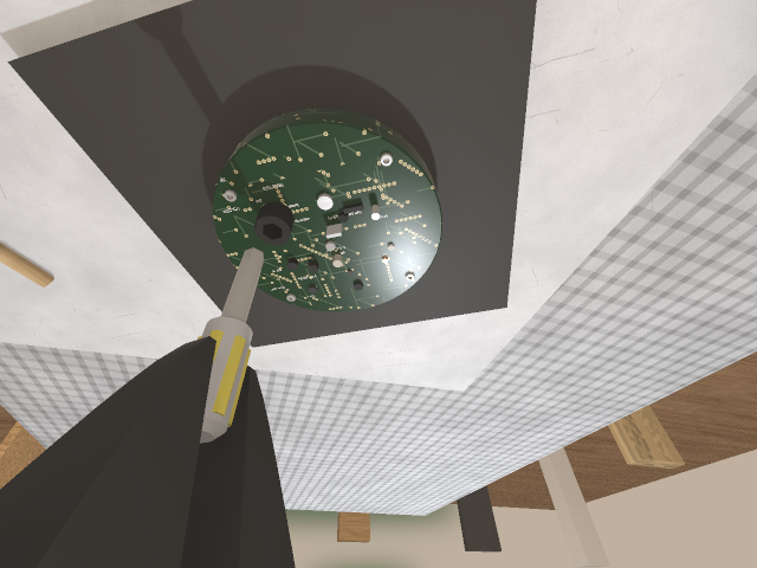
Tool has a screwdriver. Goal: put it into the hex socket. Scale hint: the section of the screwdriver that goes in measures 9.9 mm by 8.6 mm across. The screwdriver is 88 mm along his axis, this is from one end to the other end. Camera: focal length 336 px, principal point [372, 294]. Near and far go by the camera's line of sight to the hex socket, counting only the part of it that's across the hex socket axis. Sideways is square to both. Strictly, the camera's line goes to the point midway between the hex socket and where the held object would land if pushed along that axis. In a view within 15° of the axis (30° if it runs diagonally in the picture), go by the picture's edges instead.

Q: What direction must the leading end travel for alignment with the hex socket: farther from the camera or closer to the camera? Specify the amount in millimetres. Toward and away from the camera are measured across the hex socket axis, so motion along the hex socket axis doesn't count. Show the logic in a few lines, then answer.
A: Leading end at [254, 254], hex socket at [272, 231]
Gap along the axis ≈ 11.4 mm
Pushed straight in, it lands at [259, 240]
Its miss has a component of 12.5 px farther from the camera
Scale that way ≈ 1.52 px/mm
Offset = 12.5 / 1.52 = 8.2 mm
Answer: Closer, 8.2 mm
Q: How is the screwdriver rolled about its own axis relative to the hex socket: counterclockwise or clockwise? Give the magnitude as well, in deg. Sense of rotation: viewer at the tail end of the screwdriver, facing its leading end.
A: Counterclockwise, 10°
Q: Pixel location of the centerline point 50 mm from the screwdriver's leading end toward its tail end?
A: [227, 337]
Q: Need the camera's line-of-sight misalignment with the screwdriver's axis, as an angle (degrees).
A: 43°
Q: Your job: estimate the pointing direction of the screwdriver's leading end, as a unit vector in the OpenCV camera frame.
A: [-0.02, -0.73, 0.68]
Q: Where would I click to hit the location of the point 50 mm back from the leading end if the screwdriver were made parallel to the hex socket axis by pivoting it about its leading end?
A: [226, 337]
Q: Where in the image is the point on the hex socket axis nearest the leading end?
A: [268, 245]
